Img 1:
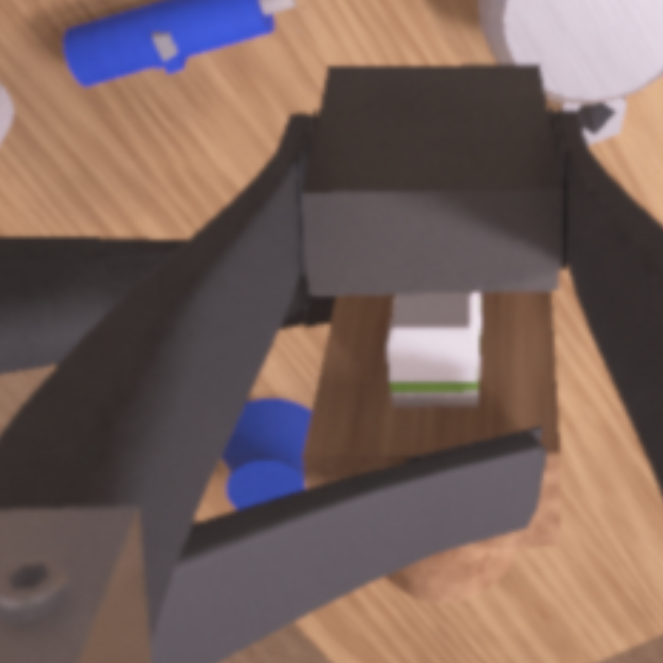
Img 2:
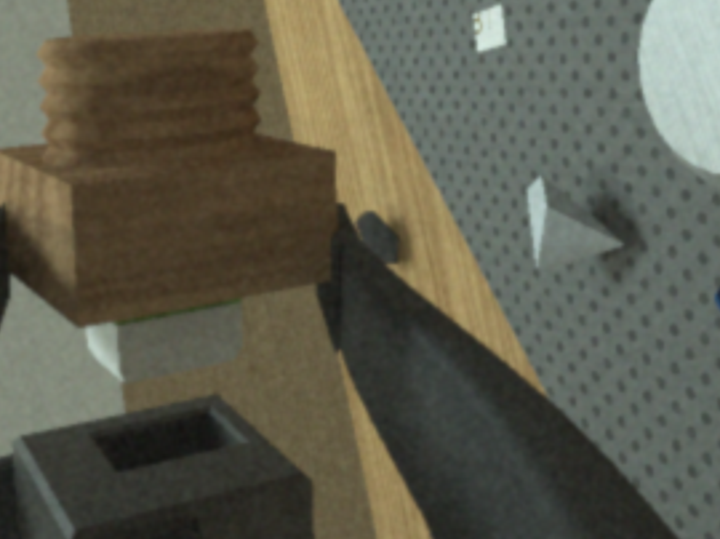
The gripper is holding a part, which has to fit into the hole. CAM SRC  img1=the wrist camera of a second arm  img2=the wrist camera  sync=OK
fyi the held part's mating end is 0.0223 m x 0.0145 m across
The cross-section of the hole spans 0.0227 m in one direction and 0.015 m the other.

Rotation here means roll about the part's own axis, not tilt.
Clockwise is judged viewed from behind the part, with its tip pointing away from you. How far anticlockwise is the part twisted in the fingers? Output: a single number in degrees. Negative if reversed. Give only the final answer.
+24.3
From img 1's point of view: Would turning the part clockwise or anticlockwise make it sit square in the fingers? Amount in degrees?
24.3° anticlockwise
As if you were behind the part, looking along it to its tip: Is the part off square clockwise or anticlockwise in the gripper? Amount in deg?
24.3° anticlockwise
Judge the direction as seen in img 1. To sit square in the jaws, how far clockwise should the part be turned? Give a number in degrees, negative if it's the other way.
-24.3
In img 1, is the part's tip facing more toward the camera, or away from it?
Toward
